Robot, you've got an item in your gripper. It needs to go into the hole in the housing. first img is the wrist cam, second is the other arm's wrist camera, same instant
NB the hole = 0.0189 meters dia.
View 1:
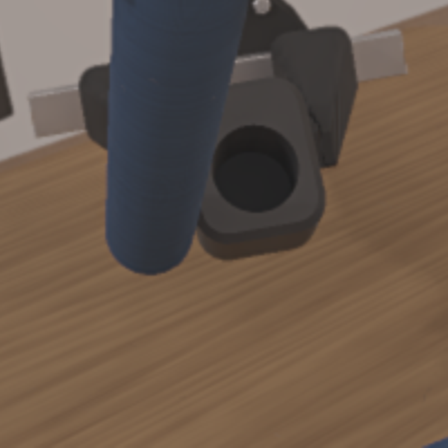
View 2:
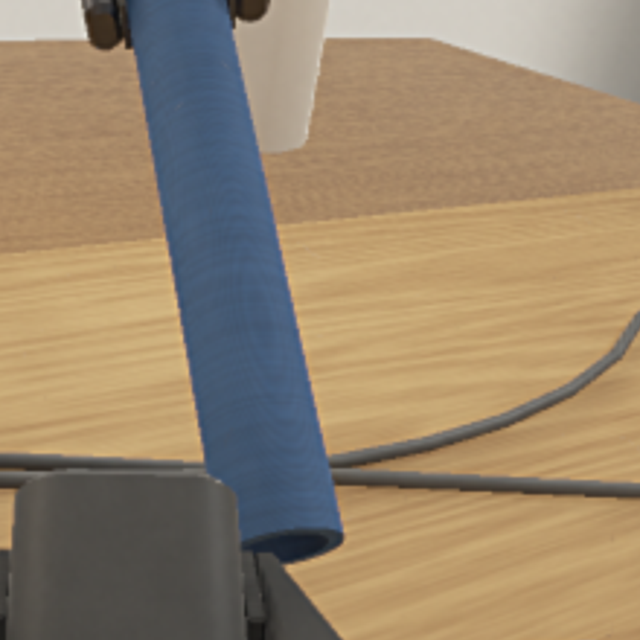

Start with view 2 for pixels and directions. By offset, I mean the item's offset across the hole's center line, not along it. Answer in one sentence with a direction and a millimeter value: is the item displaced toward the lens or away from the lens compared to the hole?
It is displaced 12.3 mm away from the lens.
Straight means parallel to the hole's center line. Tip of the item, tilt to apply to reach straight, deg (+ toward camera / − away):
9.6°
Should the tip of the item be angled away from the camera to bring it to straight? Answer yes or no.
no
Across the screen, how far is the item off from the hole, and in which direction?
23.1 mm to the right
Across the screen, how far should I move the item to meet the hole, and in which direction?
23.1 mm to the left
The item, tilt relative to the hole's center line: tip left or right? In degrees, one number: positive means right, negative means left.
6.4
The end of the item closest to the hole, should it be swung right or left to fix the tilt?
It should be swung left.
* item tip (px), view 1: [149, 230]
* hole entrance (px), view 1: [255, 167]
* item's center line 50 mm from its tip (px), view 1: [162, 130]
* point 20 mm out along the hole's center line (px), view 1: [258, 145]
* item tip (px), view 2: [282, 549]
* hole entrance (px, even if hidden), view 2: [120, 536]
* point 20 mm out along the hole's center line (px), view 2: [120, 416]
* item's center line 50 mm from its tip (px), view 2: [227, 265]
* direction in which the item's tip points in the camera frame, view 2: [0.13, 0.91, -0.39]
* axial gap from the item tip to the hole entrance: 3.1 mm
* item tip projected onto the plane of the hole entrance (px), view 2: [284, 568]
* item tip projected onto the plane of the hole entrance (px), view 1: [150, 232]
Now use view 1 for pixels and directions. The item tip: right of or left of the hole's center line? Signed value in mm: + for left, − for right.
22.5
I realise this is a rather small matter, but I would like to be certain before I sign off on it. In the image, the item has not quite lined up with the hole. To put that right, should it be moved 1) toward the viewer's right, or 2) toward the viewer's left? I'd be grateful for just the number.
1
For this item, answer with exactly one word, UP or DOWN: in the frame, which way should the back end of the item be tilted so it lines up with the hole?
DOWN
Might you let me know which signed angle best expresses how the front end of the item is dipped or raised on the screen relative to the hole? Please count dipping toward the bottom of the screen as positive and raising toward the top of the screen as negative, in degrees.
+9.8°
